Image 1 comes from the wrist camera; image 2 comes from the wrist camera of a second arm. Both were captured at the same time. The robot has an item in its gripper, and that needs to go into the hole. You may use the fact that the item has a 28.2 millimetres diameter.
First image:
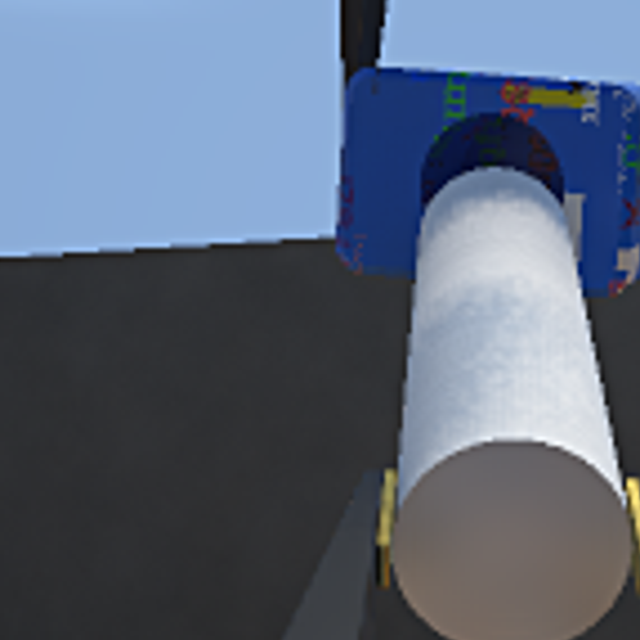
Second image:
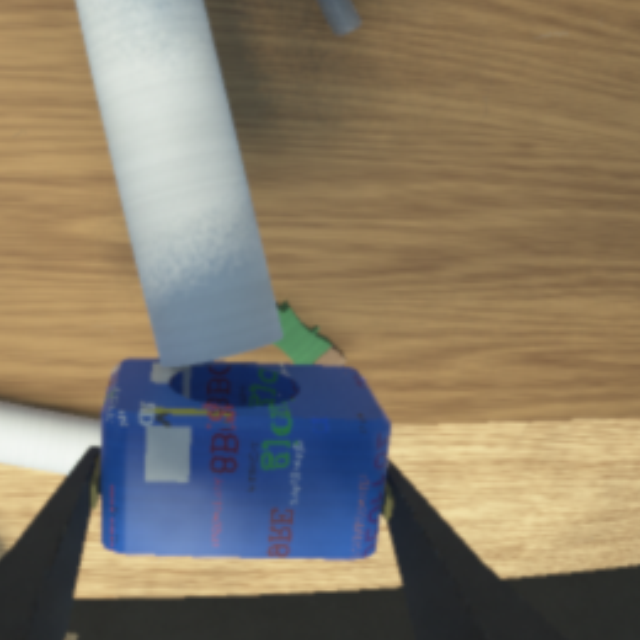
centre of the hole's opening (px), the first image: [491, 187]
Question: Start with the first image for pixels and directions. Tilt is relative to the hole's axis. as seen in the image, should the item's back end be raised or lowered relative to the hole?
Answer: it should be raised.
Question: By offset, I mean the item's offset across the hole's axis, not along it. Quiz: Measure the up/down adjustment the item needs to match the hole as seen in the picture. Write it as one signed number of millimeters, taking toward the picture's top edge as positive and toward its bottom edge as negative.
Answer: +9.7 mm
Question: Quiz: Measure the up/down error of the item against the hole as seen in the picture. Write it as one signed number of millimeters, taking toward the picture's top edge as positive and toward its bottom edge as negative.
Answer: -9.7 mm
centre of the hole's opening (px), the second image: [234, 384]
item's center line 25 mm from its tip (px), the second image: [196, 242]
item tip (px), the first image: [494, 240]
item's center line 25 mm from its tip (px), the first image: [496, 281]
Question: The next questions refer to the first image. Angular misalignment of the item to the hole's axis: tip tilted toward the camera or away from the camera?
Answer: away
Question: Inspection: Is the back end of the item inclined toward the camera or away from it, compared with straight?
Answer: The back end is inclined 12° toward the camera.
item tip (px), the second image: [222, 350]
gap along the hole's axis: 4.8 mm
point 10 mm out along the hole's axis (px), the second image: [236, 340]
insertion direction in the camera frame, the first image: [0.25, -0.11, 0.96]
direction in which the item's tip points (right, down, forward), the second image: [0.23, 0.97, 0.11]
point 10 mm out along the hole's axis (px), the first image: [477, 190]
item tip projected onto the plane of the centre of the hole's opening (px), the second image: [221, 371]
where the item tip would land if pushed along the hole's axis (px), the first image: [500, 238]
